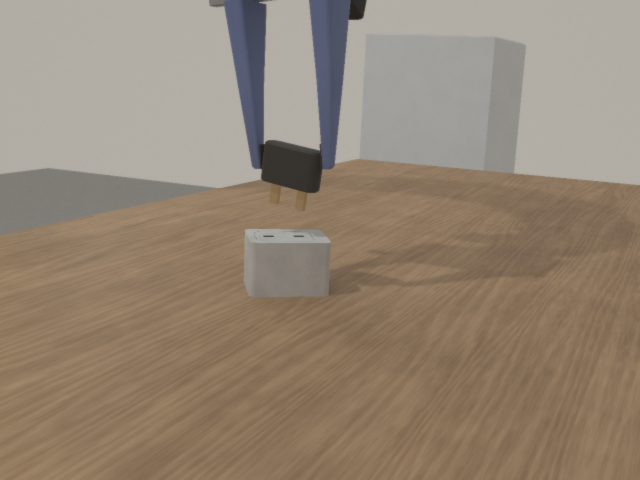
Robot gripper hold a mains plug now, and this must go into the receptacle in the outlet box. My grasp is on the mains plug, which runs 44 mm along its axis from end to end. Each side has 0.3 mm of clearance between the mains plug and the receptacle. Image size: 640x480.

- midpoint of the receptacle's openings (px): (283, 236)
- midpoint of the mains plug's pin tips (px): (286, 206)
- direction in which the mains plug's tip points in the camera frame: [-0.14, 0.95, 0.28]
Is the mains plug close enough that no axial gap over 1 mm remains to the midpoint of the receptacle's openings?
no
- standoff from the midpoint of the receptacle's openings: 21.3 mm
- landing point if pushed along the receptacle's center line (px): (285, 235)
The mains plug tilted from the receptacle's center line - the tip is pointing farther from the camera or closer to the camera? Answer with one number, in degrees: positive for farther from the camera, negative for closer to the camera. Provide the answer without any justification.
4.7
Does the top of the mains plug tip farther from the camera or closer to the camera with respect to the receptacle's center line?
closer
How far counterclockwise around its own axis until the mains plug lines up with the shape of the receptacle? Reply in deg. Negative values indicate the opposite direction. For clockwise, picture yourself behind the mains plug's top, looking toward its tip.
39.7
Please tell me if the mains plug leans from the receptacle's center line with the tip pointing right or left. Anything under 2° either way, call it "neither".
left
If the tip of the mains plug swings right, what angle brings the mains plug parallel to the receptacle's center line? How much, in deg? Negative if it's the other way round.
5.2
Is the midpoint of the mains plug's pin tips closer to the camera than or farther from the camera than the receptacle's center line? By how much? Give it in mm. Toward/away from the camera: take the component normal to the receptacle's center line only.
Hard to tell from this view: probably between 5.0 mm closer and 10.0 mm farther. A closer look or another angle would help.
